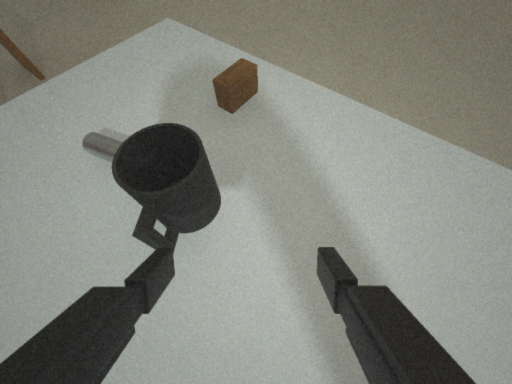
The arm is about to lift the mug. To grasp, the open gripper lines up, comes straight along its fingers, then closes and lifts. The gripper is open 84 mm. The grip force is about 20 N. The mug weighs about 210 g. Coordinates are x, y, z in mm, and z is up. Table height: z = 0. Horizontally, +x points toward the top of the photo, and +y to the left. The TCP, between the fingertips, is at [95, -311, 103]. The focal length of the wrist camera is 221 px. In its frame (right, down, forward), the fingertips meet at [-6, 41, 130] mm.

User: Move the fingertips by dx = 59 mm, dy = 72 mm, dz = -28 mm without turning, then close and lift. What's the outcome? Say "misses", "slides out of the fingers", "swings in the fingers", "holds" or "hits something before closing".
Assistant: holds

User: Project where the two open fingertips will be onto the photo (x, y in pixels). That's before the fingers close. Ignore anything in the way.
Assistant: [113, 197] and [213, 195]
